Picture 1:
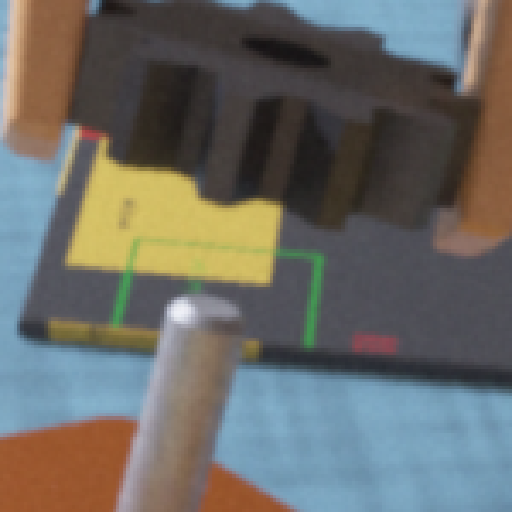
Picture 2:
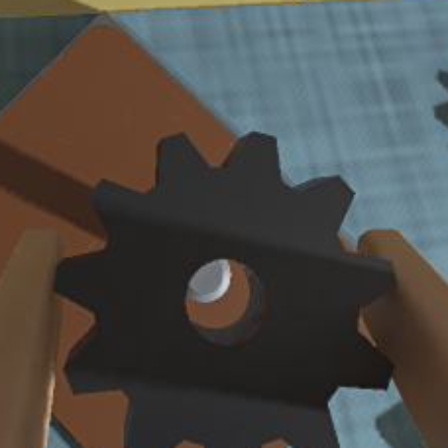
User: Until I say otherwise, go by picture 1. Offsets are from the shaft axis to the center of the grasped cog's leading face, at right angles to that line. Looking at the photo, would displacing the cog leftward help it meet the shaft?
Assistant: Yes

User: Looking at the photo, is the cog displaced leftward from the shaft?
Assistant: No

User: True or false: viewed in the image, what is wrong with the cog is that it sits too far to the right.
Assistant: True
